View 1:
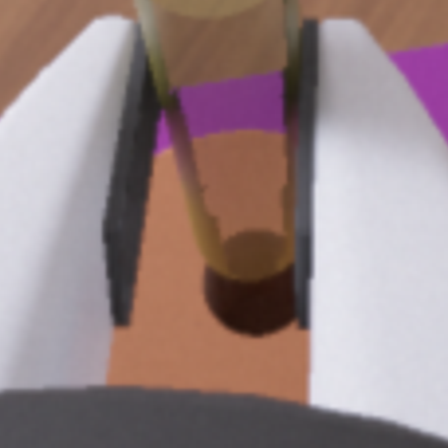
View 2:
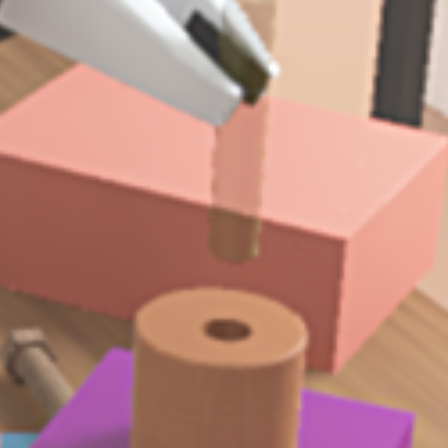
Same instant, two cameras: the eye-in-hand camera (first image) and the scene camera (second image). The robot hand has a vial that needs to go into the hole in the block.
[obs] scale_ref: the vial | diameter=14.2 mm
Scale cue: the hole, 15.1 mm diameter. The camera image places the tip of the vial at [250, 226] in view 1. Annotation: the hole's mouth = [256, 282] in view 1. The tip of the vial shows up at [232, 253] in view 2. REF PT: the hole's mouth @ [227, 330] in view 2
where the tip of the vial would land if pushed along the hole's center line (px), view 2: [227, 330]
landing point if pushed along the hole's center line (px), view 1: [257, 281]
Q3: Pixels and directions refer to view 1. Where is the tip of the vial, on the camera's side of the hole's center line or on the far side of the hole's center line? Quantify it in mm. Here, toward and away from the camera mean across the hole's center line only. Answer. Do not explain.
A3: far side, 0.1 mm
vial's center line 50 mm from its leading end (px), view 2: [244, 85]
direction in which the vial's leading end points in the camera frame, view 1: [0.01, 0.49, 0.87]
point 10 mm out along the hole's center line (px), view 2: [229, 298]
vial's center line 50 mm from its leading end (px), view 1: [227, 64]
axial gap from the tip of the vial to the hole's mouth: 24.4 mm
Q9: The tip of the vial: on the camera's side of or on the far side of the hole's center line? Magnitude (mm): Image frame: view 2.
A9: camera's side, 0.2 mm
